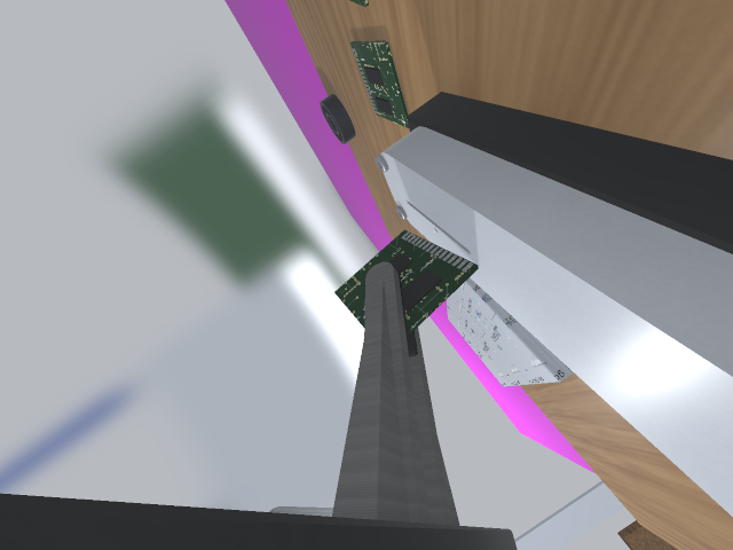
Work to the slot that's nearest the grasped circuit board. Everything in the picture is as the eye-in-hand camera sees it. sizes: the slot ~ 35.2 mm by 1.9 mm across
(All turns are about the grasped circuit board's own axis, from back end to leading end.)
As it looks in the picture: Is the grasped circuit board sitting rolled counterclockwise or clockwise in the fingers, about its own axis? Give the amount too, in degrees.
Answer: 3.1° clockwise

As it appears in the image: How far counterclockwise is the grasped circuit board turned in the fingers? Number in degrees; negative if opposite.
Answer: -3.1
